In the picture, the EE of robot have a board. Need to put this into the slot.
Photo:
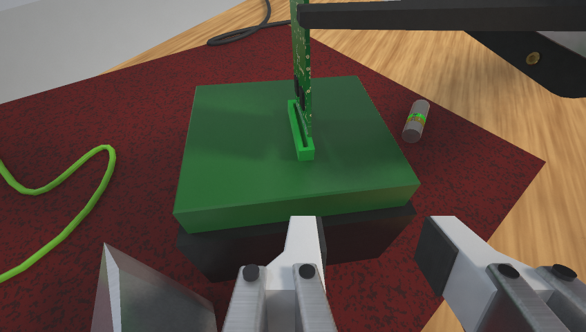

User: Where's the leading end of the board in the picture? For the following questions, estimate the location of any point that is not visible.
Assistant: (302, 119)

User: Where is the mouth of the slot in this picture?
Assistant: (300, 122)

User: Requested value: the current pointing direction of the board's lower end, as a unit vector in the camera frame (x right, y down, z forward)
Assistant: [0.06, 0.77, 0.63]

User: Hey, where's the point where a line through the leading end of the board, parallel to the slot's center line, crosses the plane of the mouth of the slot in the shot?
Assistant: (302, 128)

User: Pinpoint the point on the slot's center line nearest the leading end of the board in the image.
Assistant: (300, 113)

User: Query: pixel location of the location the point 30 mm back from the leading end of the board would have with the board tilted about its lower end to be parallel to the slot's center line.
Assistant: (306, 55)

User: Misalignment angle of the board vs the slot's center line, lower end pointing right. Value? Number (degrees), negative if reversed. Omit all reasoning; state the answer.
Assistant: 5

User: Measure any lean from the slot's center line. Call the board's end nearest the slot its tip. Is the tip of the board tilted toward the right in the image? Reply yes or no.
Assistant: yes

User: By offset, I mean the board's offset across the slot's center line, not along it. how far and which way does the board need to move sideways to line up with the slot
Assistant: 1.2 mm left

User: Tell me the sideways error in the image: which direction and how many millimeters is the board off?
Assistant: Right, 1.2 mm

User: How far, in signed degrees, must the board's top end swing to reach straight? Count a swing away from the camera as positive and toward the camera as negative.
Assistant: -11°

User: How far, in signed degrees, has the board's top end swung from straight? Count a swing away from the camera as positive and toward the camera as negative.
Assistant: +11°

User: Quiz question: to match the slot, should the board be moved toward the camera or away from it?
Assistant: Away from it

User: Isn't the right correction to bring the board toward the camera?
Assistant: No
